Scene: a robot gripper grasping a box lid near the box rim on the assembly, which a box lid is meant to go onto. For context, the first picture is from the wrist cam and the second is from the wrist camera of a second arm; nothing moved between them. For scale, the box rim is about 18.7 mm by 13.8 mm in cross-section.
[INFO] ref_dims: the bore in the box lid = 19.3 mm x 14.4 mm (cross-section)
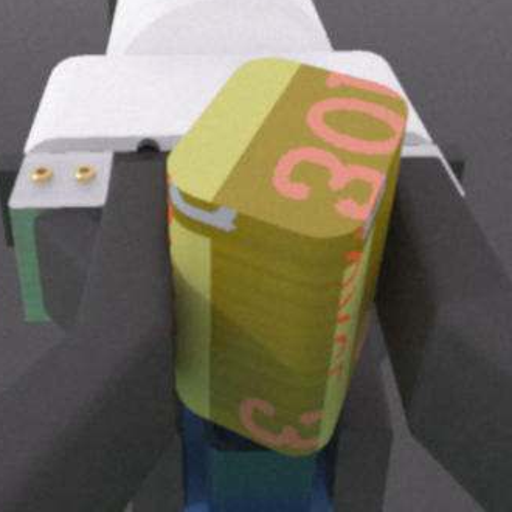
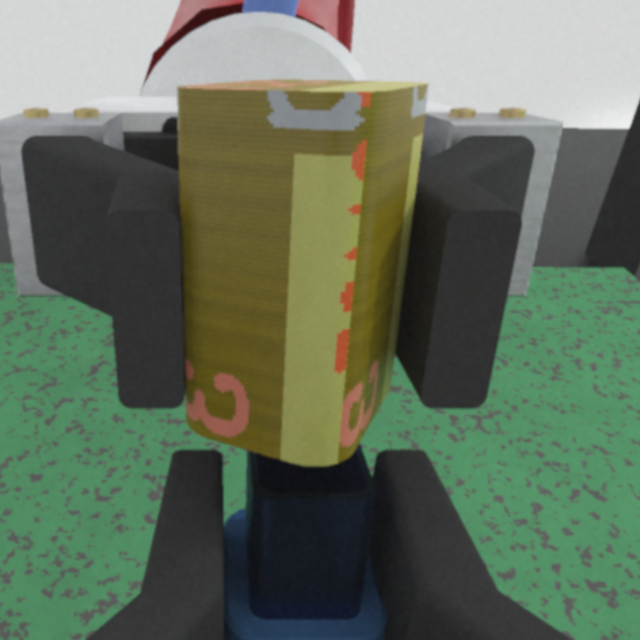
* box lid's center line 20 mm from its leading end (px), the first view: [285, 236]
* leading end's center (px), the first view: [275, 347]
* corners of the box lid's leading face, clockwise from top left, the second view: [170, 429], [260, 348], [398, 377], [339, 478]
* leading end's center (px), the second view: [293, 401]
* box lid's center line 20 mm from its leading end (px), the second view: [301, 234]

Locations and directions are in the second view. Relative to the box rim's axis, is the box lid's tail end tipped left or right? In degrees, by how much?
0 deg
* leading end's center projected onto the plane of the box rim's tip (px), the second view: [290, 449]
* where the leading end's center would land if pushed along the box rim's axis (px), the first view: [273, 379]
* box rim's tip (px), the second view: [306, 450]

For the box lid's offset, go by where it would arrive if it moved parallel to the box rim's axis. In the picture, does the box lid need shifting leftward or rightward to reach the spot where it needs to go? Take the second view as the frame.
It needs shifting rightward.
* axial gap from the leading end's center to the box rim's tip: 6.7 mm
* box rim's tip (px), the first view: [258, 378]

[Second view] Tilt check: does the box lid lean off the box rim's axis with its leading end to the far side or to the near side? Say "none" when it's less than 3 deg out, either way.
none

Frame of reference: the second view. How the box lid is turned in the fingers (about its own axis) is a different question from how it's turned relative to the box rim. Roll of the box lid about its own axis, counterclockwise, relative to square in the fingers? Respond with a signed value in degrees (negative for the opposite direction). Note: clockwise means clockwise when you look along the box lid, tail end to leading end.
-27

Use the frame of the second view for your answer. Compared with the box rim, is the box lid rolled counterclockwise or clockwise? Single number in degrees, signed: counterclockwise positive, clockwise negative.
-27

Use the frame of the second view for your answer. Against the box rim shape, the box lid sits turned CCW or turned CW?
CW
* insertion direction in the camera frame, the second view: [0.00, 0.90, 0.43]
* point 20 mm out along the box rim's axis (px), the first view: [265, 275]

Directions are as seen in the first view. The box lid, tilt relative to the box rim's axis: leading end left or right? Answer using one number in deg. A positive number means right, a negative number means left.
0

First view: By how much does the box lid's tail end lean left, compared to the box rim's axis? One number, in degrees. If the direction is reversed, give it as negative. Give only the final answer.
0

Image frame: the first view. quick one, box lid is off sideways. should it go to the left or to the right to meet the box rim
to the left

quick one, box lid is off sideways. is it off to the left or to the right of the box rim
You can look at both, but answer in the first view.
to the right
